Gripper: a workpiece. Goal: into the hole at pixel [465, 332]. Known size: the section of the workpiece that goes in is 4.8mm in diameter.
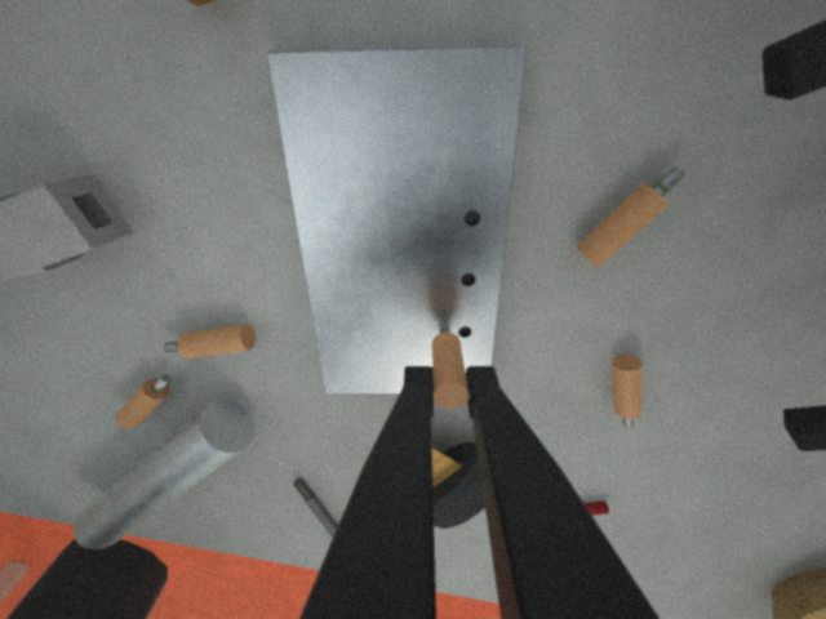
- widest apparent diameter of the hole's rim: 13 px
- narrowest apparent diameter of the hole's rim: 11 px
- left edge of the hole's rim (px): (458, 333)
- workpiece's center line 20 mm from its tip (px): (447, 360)
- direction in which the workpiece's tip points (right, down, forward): [0.03, -0.48, 0.88]
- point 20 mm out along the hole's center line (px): (470, 361)
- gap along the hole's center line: 0.2 mm
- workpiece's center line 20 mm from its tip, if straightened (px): (447, 360)
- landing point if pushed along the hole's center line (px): (444, 331)
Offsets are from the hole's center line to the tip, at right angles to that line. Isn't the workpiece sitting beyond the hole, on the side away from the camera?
No
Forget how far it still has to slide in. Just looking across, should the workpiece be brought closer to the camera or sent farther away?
farther away
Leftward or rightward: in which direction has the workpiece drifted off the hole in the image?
Leftward
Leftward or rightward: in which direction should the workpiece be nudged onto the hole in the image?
Rightward
